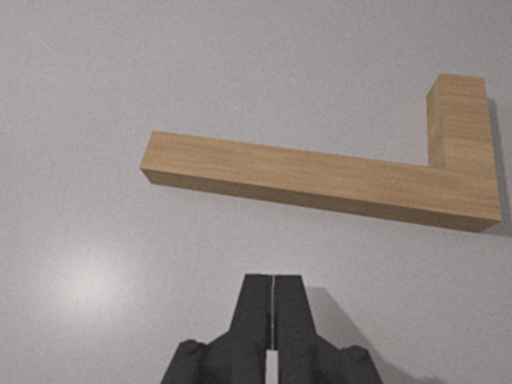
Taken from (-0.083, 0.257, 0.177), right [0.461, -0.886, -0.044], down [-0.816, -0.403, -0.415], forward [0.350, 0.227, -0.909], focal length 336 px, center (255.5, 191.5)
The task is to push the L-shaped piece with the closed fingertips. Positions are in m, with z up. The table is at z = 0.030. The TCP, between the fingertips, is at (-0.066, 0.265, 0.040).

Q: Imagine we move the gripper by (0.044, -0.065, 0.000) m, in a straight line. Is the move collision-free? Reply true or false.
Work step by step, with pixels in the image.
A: Path of the gripper's tip: (272, 291) to (467, 267)
Height above the table: 0.010 m to 0.010 m
Nothing is in the way.
Answer: true
